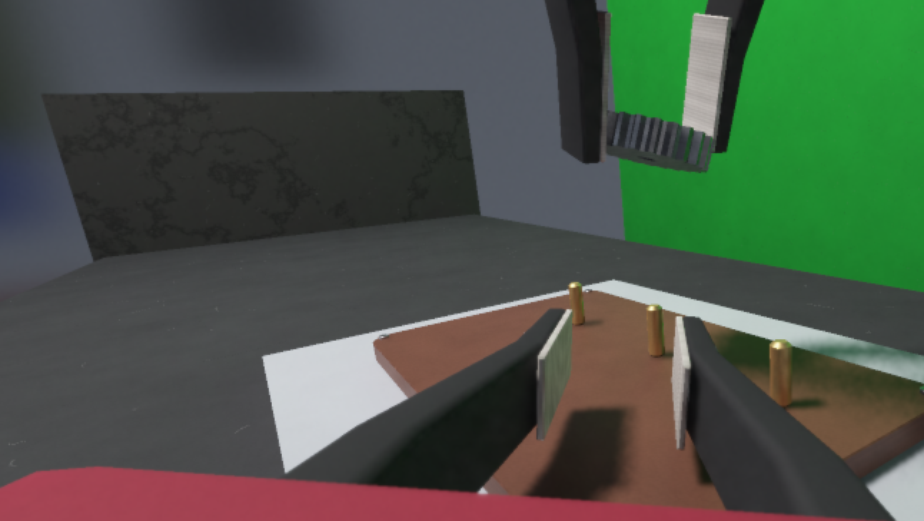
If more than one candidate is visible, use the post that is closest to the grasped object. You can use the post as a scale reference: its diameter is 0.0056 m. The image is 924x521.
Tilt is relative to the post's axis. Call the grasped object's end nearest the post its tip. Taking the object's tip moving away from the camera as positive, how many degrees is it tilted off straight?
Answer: -7°
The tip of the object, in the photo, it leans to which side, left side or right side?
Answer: left
